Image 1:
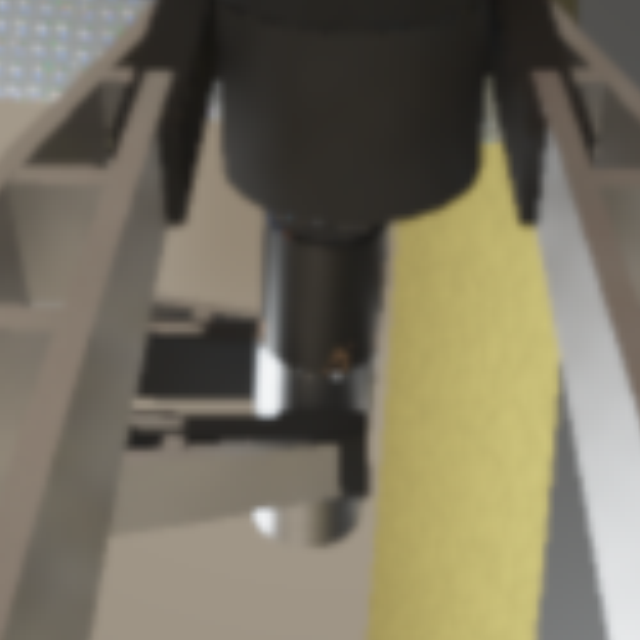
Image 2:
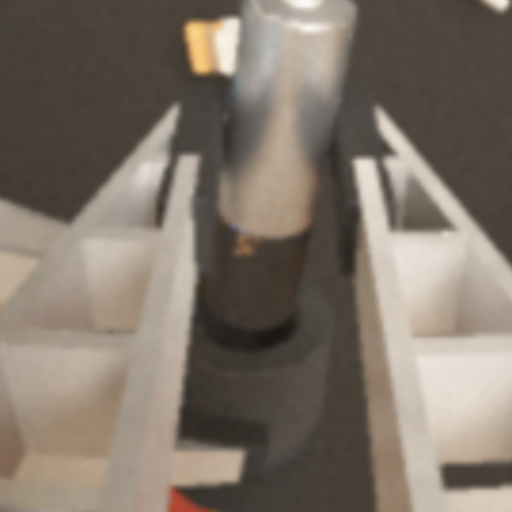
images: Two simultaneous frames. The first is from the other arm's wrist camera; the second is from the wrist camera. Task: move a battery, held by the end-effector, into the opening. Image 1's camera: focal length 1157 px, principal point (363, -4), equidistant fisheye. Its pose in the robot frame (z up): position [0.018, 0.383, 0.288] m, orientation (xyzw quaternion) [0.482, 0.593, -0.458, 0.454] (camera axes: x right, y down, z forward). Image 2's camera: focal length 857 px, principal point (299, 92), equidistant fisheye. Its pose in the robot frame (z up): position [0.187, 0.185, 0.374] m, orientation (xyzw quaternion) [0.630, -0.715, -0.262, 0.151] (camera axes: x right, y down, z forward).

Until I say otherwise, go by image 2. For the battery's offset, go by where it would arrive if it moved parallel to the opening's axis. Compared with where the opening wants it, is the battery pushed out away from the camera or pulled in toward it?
Pulled in

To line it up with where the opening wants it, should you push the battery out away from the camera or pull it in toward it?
Push out

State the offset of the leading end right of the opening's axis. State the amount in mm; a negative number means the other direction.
0.5

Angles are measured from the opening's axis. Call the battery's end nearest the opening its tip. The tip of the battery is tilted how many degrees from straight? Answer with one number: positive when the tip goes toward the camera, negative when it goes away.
-4°

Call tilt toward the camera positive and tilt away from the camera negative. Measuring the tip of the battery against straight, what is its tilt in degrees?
-4°

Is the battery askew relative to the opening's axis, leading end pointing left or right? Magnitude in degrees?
left, 5 degrees

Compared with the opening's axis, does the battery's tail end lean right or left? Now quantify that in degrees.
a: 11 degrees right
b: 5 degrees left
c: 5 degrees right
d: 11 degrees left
c
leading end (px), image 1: (328, 207)
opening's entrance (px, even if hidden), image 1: (352, 162)
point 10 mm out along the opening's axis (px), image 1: (352, 225)
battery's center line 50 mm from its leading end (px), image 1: (312, 452)
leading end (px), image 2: (250, 297)
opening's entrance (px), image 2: (246, 313)
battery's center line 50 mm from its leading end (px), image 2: (286, 81)
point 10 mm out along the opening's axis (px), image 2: (248, 276)
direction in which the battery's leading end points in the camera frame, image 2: [-0.15, 0.85, 0.50]
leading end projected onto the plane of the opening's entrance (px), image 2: (248, 324)
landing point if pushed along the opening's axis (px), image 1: (327, 160)
